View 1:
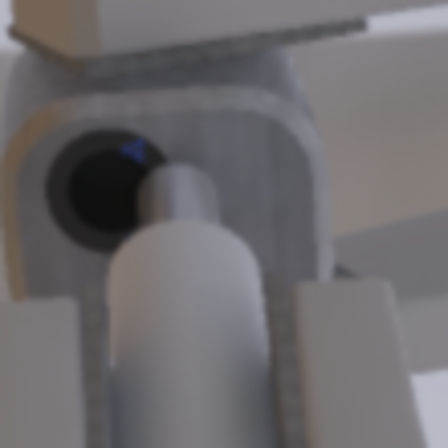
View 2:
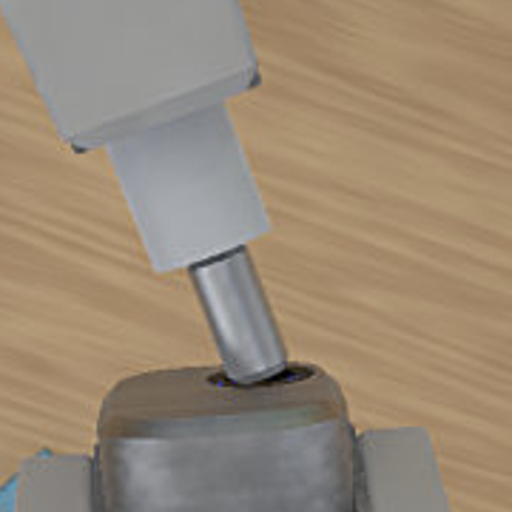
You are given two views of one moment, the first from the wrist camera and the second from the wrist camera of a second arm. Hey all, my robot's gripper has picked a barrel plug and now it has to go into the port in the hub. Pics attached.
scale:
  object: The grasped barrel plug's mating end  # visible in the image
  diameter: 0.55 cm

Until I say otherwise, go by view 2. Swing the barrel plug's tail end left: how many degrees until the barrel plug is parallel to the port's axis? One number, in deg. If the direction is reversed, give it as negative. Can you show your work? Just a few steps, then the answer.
Tip at (262, 375)
20 mm back along its center line: (171, 140)
If it were straight, that would be at (241, 125)
The difference has a component of 71.9 px left
At about 12.63 px/mm, that's 71.9 / 12.63 = 5.7 mm
Its tail end leans asin(5.7 / 20) = 17° that way, so its tip points right
Final answer: -17
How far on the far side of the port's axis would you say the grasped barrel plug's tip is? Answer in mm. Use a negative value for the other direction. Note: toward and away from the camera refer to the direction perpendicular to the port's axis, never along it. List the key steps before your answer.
View 2: tip at (262, 375), port at (260, 376)
View 1: tip at (177, 190), port at (111, 191)
Let g be the gap along the axis, d the offset away from view 2's camera, and s the offset to the right in view 2
s ≈ 0.2 mm
In view 2 it looks 0.1 mm out along the axis: 0.98 g + 0.19 d = 0.1
In view 1 it looks 4.7 mm across the axis (right is positive): -1.0 d = 4.7
Solving: g = 1.0 mm, d = -4.7 mm
Final answer: -4.7
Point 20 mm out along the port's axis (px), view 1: (116, 286)
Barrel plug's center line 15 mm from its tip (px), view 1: (186, 317)
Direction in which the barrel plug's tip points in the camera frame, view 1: [-0.12, -0.67, 0.73]
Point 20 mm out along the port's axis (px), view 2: (240, 135)
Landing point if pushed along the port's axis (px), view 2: (263, 386)
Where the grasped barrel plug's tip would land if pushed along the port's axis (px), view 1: (176, 186)
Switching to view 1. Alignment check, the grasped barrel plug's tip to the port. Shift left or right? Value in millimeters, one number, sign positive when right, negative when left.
-4.7
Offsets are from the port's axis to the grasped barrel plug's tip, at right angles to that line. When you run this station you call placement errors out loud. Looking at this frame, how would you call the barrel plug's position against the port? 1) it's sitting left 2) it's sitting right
2
